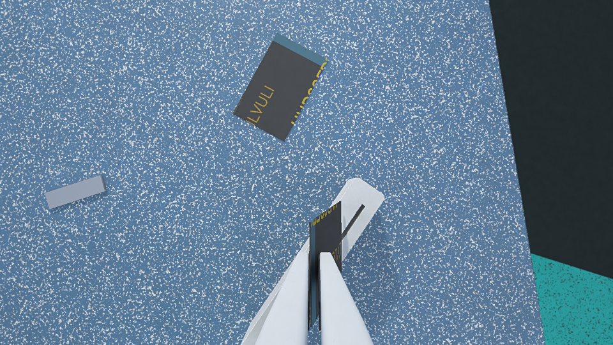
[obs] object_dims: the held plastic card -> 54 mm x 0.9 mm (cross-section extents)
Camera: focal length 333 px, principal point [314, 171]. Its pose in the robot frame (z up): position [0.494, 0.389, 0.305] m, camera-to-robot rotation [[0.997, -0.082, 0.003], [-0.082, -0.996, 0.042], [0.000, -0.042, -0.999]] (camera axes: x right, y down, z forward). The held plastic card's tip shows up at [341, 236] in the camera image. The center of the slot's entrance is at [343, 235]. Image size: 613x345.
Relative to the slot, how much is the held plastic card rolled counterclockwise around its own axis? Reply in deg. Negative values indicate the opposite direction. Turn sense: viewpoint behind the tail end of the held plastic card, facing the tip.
+35
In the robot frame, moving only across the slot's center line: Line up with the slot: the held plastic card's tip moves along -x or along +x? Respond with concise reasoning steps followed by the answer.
Move right ≈ 2.0 mm, along [1.00, -0.08, 0.00]
Move down in the image ≈ 0.1 mm, along [-0.08, -1.00, 0.00]
x: 2.0 × 1.0 + 0.1 × -0.08 = 2.0 mm
Final answer: +x
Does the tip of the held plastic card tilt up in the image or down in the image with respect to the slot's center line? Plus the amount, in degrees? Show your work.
Tip at [341, 236]
50 mm back along its center line: [326, 255]
If it were straight, that would be at [347, 248]
The difference has a component of 6.7 px down in the image
At about 1.66 px/mm, that's 6.7 / 1.66 = 4.0 mm
Its tail end leans asin(4.0 / 50) = 5° that way, so its tip points up in the image
Final answer: 5° up
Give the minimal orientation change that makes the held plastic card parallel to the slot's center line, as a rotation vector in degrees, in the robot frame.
[-3, 15, 0]
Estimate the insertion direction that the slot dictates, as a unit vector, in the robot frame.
[0.00, 0.00, -1.00]
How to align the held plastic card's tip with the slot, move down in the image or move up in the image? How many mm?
0.1 mm down
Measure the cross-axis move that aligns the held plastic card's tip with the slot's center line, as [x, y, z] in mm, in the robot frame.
[2.0, -0.2, 0.0]
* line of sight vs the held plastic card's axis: 17°
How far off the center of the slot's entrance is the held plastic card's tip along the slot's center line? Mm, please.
Hard to tell when looking along the axis: roughly 0 to 15 mm. A side view would settle it.
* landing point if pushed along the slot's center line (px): [340, 235]
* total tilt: 16°
